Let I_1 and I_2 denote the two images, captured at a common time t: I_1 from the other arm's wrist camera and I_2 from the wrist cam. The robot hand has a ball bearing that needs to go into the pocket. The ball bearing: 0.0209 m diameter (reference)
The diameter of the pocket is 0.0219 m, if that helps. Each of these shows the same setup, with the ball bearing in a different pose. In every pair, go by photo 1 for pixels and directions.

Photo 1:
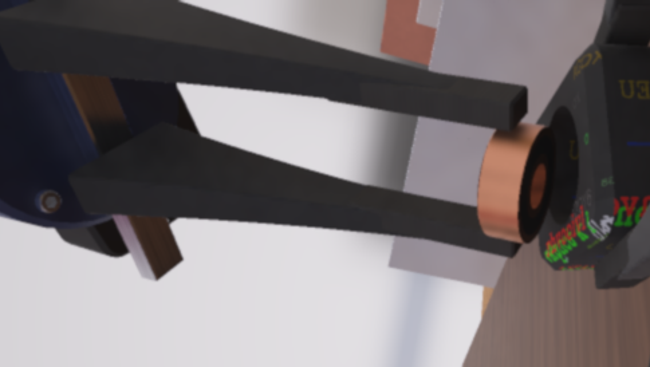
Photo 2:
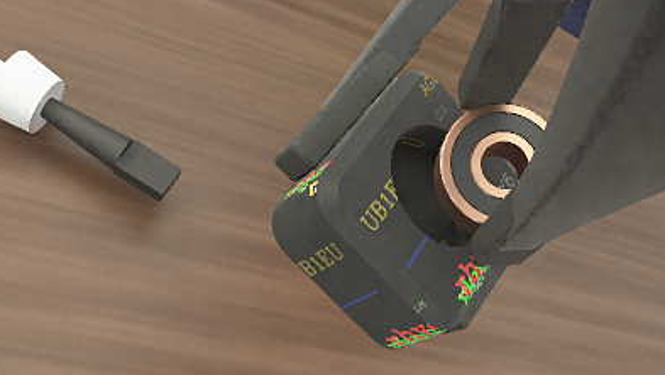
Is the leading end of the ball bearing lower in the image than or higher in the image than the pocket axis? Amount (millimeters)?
Lower, 3.5 mm
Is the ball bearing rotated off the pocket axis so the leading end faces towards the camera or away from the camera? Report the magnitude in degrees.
Towards, 32°
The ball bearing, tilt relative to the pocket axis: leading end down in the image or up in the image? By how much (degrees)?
Down, 10°
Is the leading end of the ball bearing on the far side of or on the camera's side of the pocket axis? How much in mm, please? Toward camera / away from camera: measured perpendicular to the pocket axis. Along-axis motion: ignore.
Camera's side, 5.7 mm
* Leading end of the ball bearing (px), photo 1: (538, 186)
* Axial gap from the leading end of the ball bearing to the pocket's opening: 5.9 mm

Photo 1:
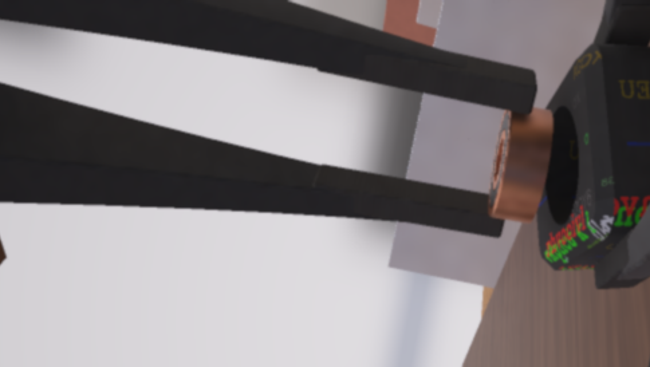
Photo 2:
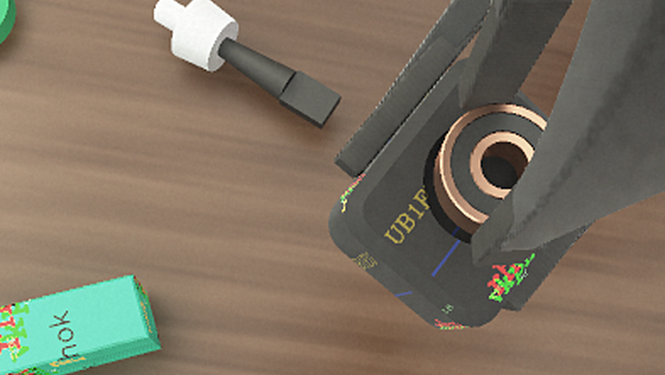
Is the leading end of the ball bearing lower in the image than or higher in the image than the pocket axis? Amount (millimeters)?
Lower, 0.2 mm
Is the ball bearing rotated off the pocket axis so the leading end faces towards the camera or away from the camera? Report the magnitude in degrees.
Towards, 6°
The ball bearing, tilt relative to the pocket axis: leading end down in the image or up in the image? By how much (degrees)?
Down, 10°
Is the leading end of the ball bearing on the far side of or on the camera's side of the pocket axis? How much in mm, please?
Camera's side, 0.3 mm
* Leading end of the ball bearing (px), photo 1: (538, 167)
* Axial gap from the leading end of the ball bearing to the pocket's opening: 4.4 mm

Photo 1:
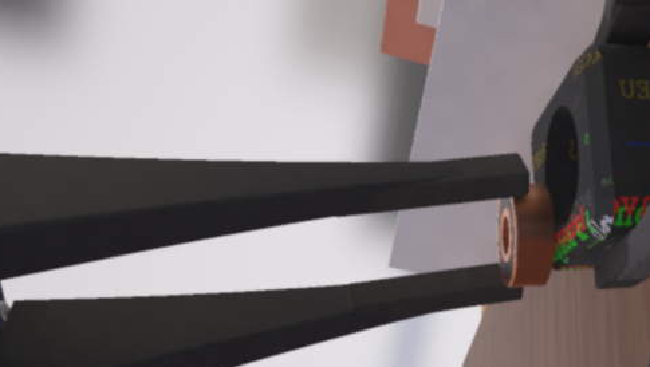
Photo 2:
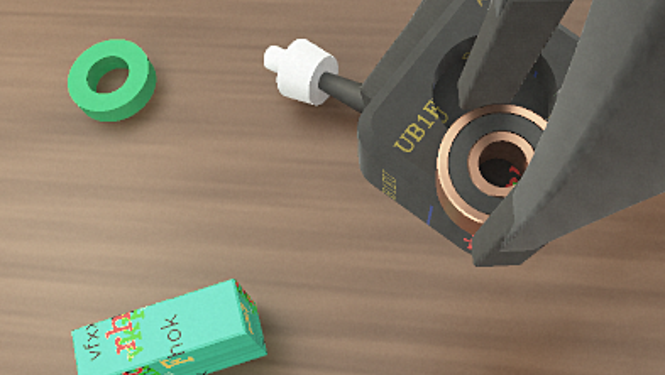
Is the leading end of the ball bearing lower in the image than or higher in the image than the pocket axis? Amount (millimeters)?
Lower, 13.2 mm
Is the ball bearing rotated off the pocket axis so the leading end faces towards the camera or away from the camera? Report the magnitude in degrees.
Towards, 2°
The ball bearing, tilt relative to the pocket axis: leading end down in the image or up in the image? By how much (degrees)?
Down, 1°
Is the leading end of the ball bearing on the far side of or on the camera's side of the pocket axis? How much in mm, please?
Far side, 10.1 mm
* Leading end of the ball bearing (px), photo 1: (541, 235)
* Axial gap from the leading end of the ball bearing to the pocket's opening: 1.0 mm

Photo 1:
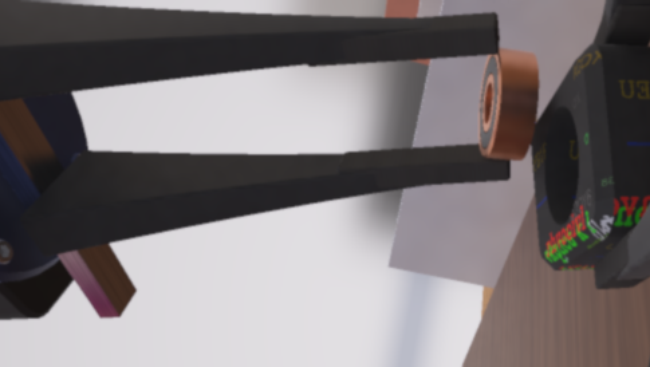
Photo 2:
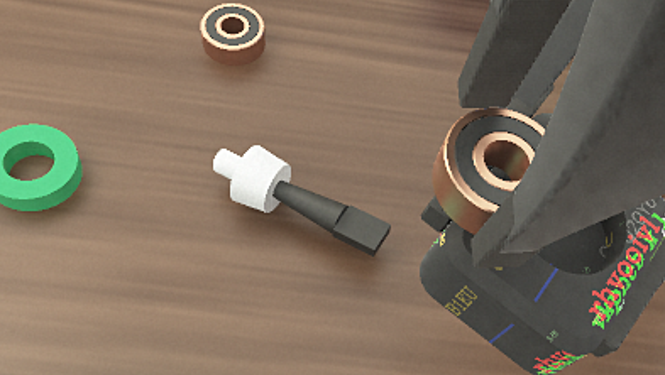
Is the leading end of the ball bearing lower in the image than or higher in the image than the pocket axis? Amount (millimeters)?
Higher, 10.9 mm
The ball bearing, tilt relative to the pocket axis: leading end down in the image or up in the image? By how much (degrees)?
Down, 5°
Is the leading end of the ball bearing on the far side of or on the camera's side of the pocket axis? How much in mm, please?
Far side, 13.2 mm
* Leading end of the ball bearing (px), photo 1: (524, 107)
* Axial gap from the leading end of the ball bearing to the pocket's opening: 3.7 mm

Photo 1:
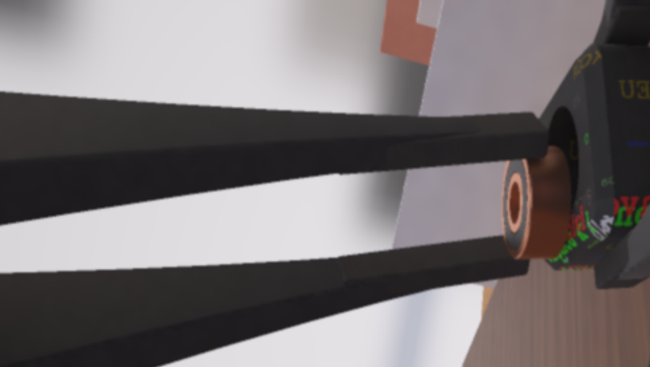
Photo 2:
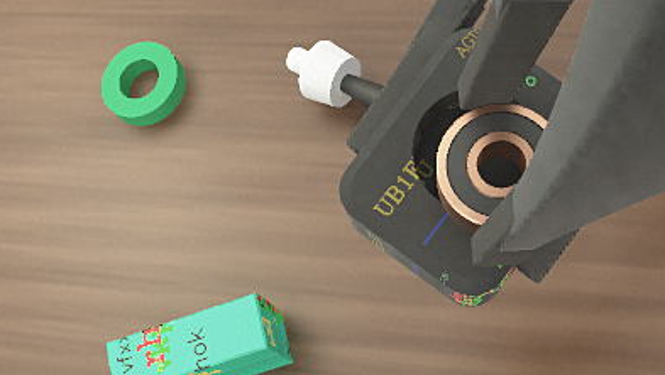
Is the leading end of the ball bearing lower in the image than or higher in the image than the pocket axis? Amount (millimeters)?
Lower, 6.9 mm
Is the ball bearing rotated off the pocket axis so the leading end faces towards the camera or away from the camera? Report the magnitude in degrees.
Away, 1°
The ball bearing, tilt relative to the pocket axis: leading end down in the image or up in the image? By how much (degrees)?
Down, 2°
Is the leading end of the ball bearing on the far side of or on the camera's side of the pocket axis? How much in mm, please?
Far side, 0.2 mm
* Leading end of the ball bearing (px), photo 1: (552, 203)
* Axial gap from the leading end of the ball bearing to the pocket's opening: 1.4 mm

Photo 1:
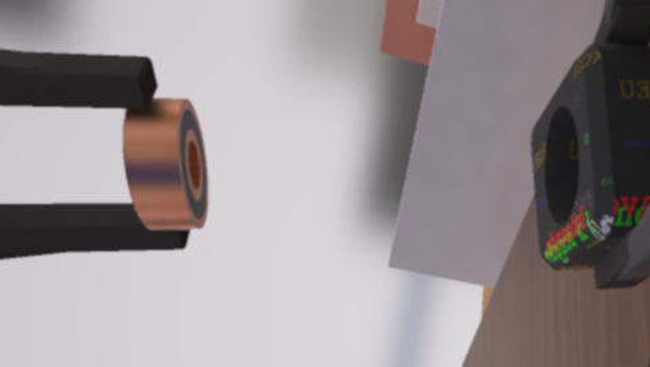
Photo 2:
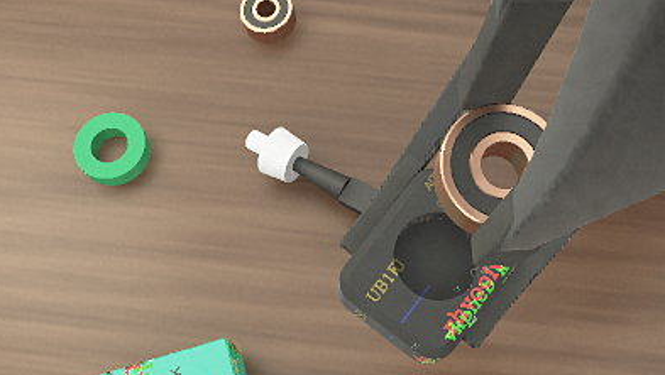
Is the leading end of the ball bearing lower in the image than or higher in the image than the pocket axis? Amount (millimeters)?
0.0 mm
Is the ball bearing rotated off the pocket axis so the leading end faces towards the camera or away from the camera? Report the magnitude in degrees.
0°
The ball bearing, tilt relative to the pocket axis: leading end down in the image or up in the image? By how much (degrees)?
0°
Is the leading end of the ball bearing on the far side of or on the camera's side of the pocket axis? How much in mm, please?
0.0 mm
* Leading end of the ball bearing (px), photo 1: (194, 165)
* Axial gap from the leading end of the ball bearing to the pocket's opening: 62.9 mm
